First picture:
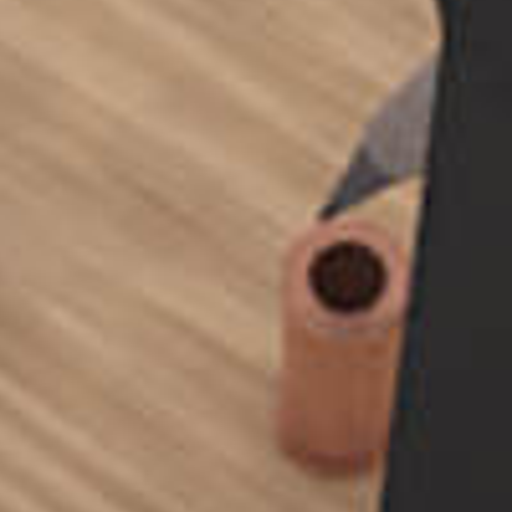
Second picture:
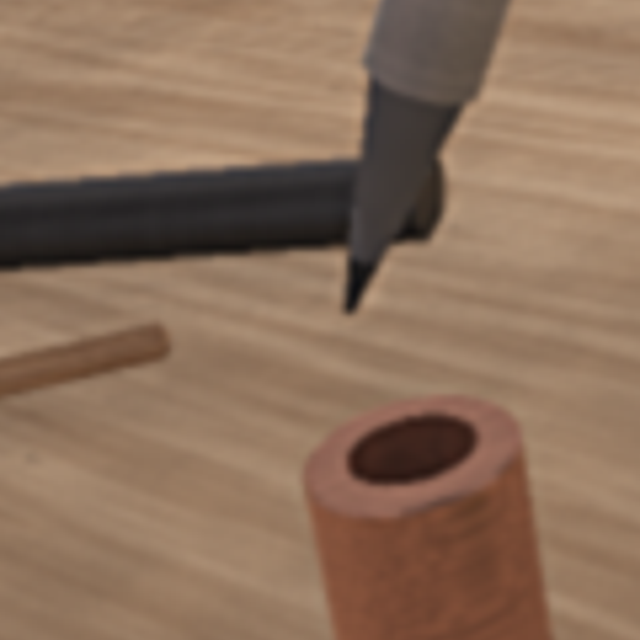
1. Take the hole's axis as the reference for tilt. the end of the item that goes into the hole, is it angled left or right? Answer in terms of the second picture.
left

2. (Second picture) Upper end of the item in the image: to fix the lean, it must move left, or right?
left

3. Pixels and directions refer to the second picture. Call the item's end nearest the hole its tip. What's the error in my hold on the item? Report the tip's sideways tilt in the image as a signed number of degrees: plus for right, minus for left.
-24°

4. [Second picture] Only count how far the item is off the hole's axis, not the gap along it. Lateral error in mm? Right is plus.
-3.1 mm

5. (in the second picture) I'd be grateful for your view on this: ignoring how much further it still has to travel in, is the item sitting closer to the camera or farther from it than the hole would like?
farther

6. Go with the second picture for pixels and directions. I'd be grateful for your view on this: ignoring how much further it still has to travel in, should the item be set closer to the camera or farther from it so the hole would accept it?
closer

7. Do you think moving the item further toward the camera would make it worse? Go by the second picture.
No
